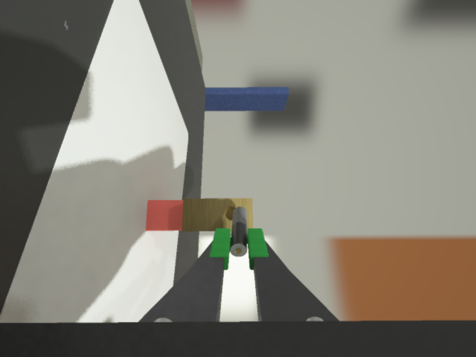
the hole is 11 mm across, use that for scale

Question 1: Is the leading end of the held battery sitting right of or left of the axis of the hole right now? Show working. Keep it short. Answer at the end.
Leading end at [240, 212], hole at [231, 213]
Gap along the axis ≈ 13.3 mm
Pushed straight in, it lands at [240, 212]
Its miss has a component of 8.6 px right
Scale that way ≈ 1.22 px/mm
Offset = 8.6 / 1.22 = 7.0 mm
=> right
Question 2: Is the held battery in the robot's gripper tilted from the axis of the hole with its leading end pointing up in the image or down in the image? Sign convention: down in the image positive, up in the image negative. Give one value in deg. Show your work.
Leading end at [240, 212]
30 mm back along its center line: [239, 235]
If it were straight, that would be at [239, 211]
The difference has a component of 24.8 px down in the image
At about 1.6 px/mm, that's 24.8 / 1.6 = 15.5 mm
Its rear end leans asin(15.5 / 30) = 31° that way, so its leading end points up in the image
=> -31
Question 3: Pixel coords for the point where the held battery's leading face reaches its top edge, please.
[239, 206]
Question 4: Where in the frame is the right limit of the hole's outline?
[238, 213]
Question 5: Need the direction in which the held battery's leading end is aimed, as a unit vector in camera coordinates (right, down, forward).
[0.02, -0.36, 0.93]
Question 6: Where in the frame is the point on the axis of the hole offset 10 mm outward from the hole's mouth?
[231, 213]
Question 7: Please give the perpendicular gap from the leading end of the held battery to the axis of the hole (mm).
7.1
